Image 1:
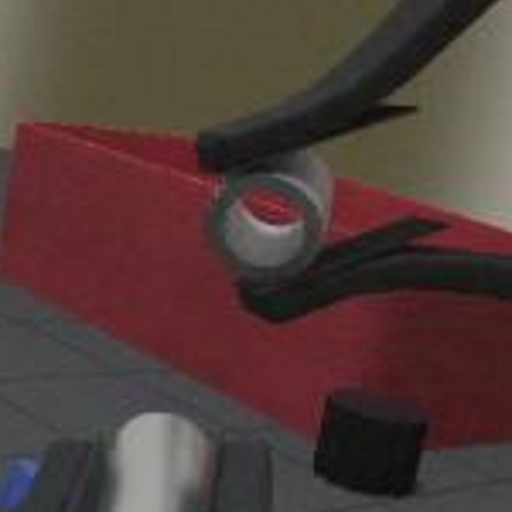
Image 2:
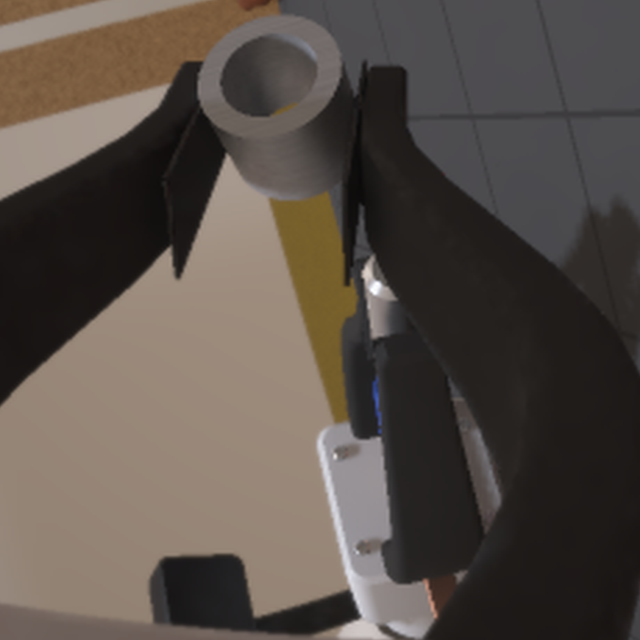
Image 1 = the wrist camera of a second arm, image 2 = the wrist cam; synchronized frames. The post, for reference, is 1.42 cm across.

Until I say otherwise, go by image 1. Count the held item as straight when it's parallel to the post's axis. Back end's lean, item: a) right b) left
a
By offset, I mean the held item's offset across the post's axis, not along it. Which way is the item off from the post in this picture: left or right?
right
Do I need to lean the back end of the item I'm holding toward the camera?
No.
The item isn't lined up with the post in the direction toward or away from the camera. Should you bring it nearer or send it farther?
Farther
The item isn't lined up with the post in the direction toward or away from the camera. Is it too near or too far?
Too near
